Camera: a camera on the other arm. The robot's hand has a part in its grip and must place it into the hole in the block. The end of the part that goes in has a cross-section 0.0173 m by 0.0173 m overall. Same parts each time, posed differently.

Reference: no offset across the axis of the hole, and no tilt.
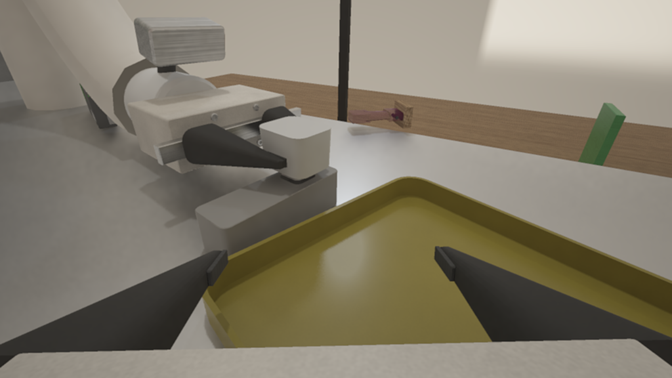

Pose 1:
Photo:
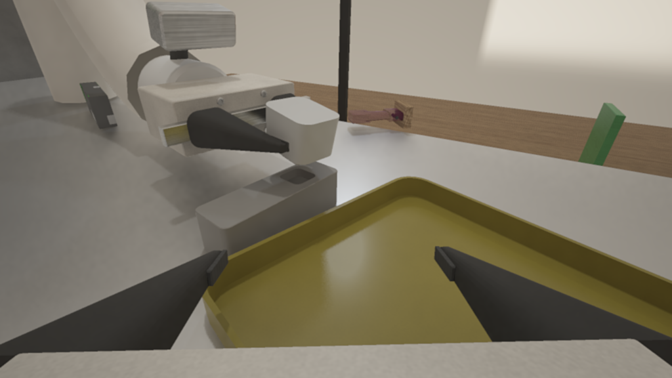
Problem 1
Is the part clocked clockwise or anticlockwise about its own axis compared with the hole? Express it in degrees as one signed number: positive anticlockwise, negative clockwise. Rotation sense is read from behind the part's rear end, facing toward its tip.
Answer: -3.7
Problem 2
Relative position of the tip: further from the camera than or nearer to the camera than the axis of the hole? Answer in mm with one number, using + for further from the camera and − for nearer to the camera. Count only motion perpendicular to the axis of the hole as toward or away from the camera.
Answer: 1.4
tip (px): (298, 156)

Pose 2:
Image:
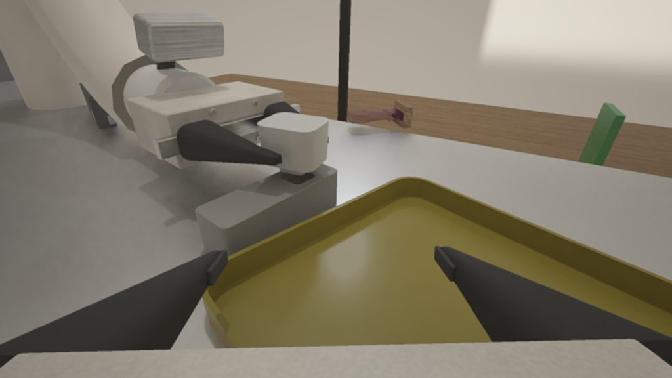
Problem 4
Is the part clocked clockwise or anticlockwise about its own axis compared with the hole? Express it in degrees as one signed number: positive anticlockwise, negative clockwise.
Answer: 17.7
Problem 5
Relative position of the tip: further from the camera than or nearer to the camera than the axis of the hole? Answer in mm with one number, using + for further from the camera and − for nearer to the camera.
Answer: 2.3
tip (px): (296, 168)

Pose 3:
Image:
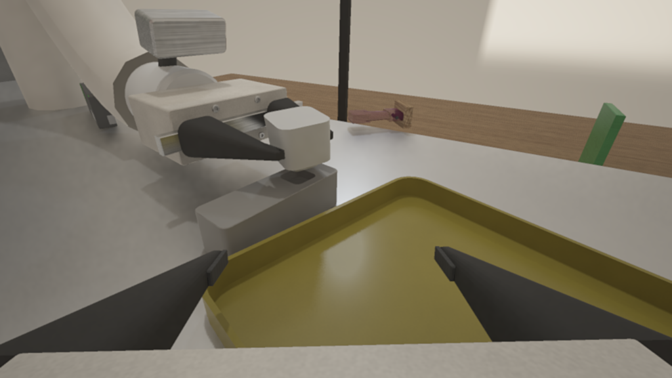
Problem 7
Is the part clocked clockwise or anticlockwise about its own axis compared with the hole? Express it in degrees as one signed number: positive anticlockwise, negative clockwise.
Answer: -22.4
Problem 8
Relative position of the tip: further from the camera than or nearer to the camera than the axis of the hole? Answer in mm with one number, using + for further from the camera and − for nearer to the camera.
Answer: 1.2
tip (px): (301, 164)

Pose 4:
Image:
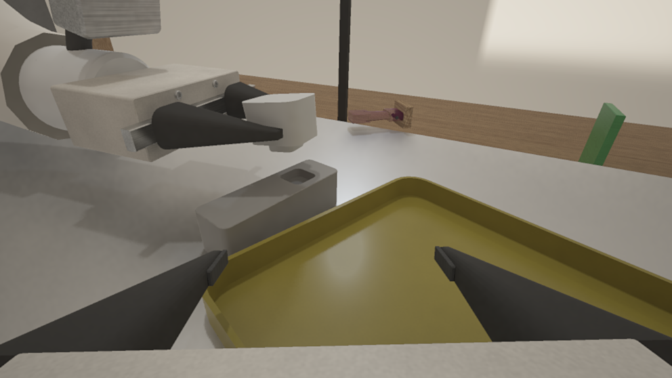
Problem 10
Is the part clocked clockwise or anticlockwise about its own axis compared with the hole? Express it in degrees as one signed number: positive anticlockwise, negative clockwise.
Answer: 16.0
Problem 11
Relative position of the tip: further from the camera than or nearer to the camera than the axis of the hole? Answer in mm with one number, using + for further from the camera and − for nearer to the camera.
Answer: 5.3
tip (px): (287, 148)

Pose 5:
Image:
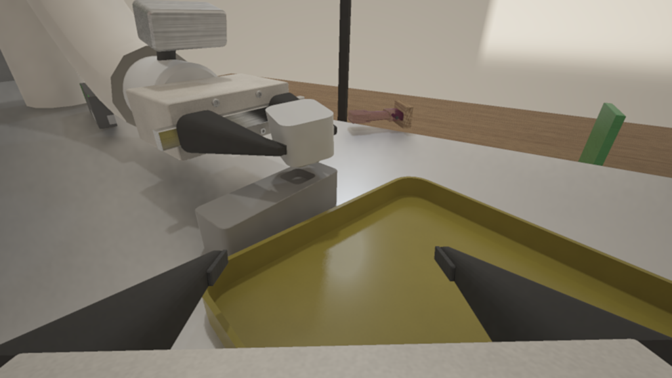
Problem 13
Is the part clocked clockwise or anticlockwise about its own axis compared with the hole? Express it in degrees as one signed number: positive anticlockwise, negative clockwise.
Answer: -23.9
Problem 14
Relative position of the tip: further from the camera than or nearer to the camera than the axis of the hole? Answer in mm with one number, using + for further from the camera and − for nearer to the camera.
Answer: -1.9
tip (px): (304, 159)

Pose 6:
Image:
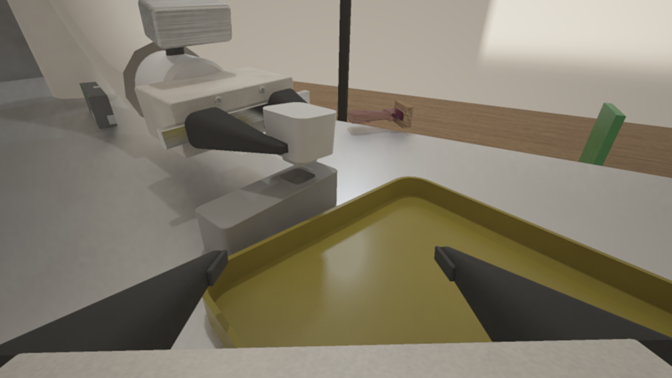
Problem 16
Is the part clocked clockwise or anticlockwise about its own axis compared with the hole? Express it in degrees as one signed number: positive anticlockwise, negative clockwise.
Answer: -3.6
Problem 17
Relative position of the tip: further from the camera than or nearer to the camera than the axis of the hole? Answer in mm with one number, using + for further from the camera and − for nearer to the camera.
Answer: -2.5
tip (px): (300, 159)
